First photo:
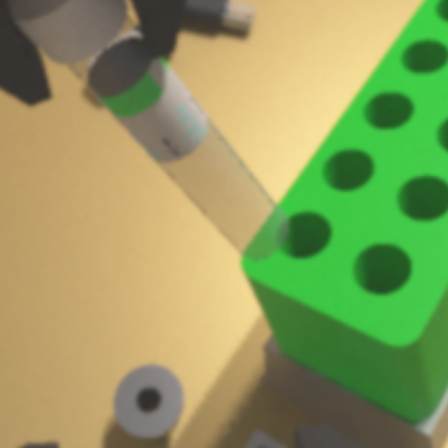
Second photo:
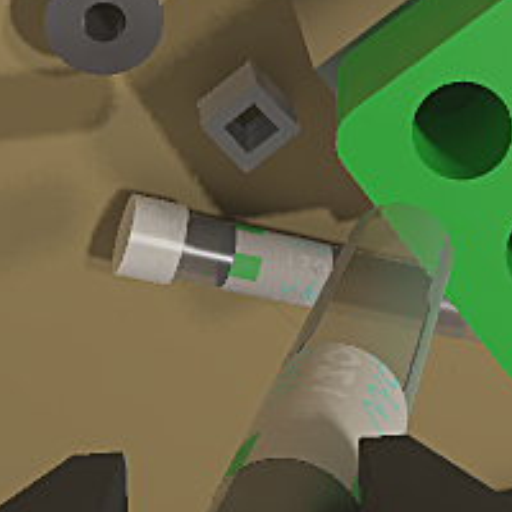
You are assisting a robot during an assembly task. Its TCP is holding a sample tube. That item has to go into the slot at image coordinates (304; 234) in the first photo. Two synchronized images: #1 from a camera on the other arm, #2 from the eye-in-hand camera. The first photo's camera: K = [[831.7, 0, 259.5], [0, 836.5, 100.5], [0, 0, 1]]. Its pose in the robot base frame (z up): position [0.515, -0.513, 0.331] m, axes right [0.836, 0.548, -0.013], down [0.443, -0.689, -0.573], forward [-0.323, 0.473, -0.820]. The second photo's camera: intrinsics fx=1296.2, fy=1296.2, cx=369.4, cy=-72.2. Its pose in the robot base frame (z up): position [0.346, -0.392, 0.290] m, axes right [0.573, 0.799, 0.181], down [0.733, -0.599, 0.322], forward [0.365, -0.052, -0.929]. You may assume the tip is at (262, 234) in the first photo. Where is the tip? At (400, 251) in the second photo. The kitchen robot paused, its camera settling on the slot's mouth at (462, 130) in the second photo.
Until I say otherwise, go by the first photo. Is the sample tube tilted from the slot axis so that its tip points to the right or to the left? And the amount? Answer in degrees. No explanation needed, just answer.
right, 11°

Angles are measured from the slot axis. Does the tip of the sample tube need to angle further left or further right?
Further left

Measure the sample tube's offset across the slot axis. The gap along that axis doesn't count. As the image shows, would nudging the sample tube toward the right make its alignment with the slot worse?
No

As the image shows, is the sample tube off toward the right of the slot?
No

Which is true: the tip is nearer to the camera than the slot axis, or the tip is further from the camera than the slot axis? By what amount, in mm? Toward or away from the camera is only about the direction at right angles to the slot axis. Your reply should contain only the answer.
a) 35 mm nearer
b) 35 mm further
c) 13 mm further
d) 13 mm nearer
d

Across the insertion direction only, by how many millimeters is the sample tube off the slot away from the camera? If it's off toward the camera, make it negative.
-13 mm

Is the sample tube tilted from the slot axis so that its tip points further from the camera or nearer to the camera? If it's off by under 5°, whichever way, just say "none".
none

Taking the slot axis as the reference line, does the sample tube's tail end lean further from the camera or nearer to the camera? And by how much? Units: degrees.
nearer, 1°

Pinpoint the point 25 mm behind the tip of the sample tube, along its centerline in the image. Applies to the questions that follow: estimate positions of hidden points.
(223, 188)

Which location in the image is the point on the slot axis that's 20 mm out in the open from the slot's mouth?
(290, 195)

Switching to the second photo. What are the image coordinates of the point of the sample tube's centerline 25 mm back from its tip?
(373, 319)

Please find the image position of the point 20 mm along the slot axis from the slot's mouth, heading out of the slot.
(473, 164)

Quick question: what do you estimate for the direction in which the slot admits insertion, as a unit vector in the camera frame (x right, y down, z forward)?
[-0.02, -0.11, 0.99]

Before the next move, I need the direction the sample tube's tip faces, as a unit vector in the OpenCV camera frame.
[0.17, -0.12, 0.98]

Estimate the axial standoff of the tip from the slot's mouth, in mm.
25 mm

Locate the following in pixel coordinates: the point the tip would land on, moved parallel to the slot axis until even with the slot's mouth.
(394, 200)

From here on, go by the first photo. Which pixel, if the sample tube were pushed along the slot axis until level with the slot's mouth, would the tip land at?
(282, 281)
